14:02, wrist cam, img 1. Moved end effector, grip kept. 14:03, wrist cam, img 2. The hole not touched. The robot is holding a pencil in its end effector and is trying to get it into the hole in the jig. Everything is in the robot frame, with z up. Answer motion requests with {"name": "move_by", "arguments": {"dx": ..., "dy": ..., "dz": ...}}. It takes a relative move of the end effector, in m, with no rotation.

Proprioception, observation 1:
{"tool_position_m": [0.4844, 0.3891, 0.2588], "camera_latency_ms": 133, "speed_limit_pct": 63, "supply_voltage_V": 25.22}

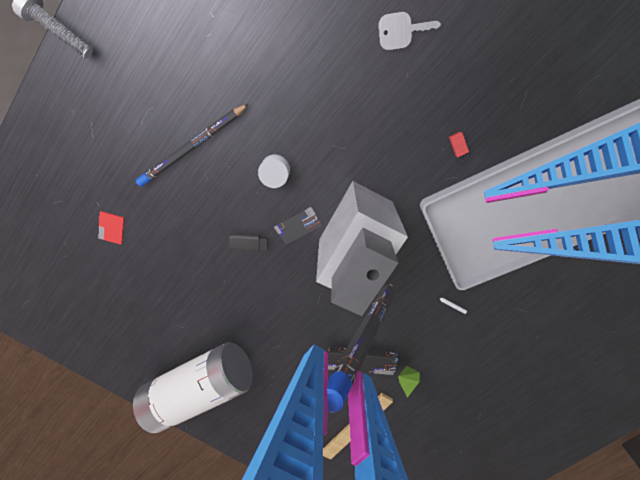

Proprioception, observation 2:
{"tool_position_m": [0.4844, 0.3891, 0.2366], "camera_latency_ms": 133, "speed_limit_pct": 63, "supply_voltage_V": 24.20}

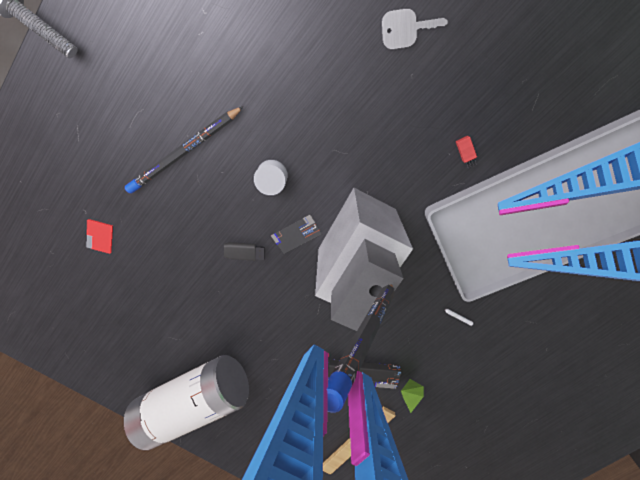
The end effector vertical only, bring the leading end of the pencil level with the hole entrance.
{"name": "move_by", "arguments": {"dx": 0.0000, "dy": 0.0000, "dz": -0.0029}}

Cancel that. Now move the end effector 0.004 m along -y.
{"name": "move_by", "arguments": {"dx": 0.0000, "dy": -0.0040, "dz": 0.0000}}

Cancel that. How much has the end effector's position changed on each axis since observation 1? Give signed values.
[0.0000, 0.0000, -0.0222]
